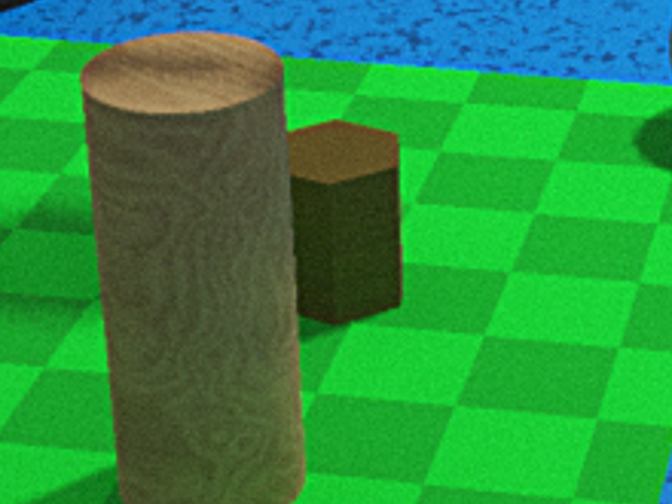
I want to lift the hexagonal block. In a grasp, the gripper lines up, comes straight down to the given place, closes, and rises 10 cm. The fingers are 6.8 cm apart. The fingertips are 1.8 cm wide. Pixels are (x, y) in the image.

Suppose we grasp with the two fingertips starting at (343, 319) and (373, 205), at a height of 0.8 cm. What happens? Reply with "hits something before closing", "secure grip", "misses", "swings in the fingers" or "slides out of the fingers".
secure grip
